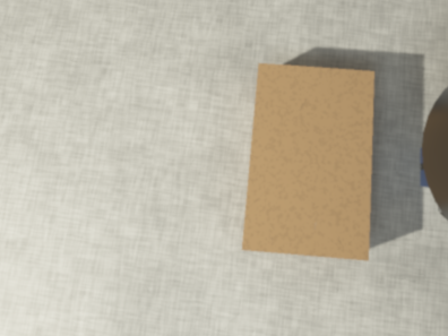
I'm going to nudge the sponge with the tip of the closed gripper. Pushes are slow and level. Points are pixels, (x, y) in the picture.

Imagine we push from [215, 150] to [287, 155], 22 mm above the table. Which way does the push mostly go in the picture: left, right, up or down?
right

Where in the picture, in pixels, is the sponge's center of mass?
[309, 158]

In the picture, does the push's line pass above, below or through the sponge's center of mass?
Through it

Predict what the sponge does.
It slides along with almost no turn.
